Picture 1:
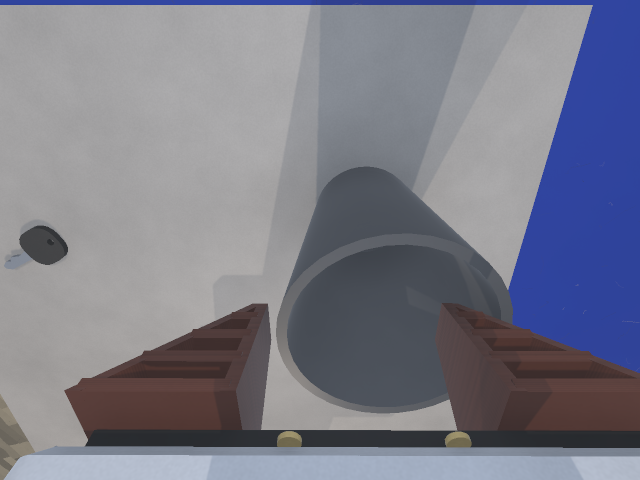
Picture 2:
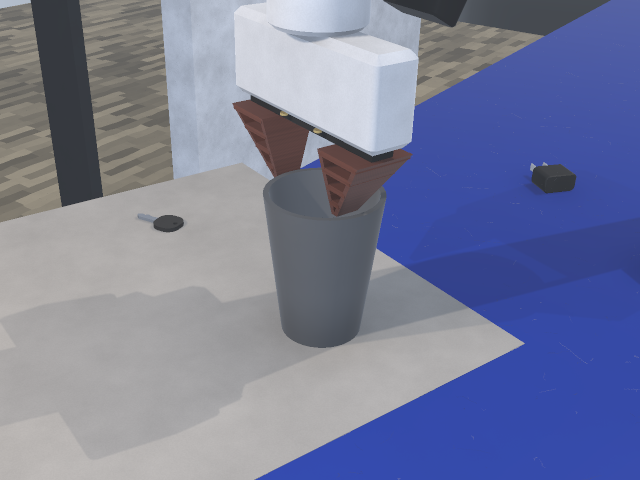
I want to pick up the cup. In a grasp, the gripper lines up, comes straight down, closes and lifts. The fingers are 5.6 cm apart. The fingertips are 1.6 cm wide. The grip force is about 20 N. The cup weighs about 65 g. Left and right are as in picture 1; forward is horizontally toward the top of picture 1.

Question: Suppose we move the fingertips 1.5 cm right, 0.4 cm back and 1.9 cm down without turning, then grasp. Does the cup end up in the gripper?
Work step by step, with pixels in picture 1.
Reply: Open fingertips: (314, 297) and (461, 297)
Their height above the table: 7.2 cm
Way in: a finger hits the cup at (491, 352).
Answer: No.
